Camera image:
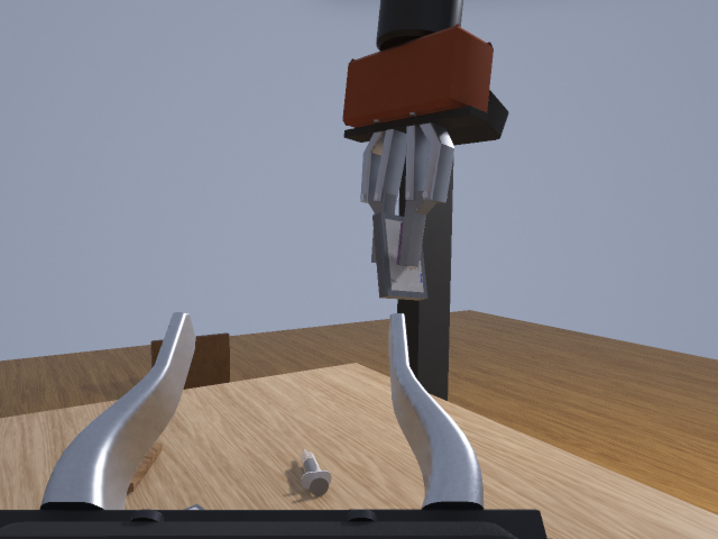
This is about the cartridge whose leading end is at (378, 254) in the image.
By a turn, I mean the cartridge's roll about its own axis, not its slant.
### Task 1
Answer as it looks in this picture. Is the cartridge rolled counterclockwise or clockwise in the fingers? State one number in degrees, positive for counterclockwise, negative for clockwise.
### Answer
+16

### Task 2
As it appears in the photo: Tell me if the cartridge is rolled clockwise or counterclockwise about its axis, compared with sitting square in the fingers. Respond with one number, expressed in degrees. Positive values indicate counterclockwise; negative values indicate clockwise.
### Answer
+16

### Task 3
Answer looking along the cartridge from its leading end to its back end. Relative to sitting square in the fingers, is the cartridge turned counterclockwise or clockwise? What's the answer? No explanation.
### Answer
counterclockwise
